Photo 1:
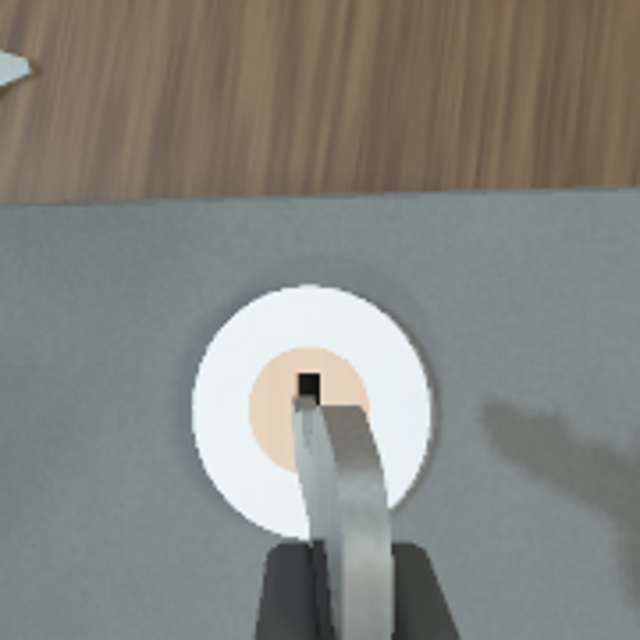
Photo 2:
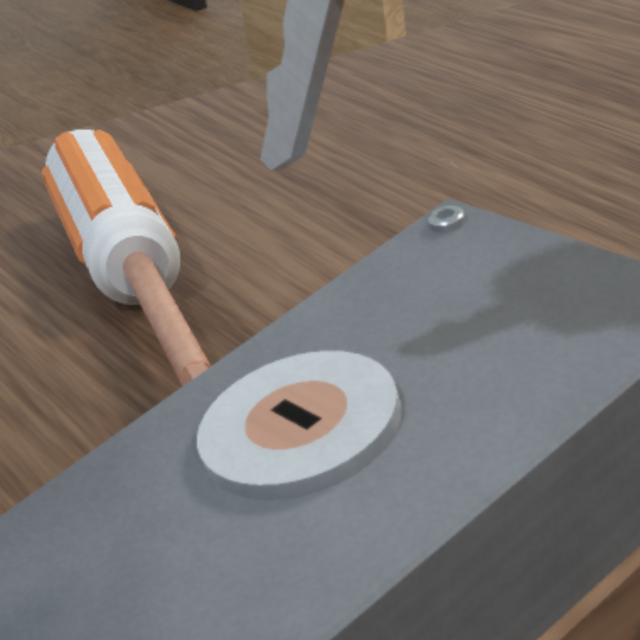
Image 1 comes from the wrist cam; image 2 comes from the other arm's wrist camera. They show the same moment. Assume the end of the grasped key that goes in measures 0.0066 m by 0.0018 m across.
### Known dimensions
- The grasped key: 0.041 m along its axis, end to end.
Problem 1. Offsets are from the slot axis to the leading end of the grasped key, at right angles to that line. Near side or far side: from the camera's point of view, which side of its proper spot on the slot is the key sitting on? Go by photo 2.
Far side

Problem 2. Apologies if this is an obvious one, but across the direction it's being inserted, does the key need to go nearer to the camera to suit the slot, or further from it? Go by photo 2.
nearer

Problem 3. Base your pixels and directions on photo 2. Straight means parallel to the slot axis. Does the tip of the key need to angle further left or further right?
Further right

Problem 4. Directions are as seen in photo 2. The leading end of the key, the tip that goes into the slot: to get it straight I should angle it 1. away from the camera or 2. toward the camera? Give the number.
2

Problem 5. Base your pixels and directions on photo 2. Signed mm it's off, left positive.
-6.9 mm

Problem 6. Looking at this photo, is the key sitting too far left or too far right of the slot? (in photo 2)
It's sitting too far right.
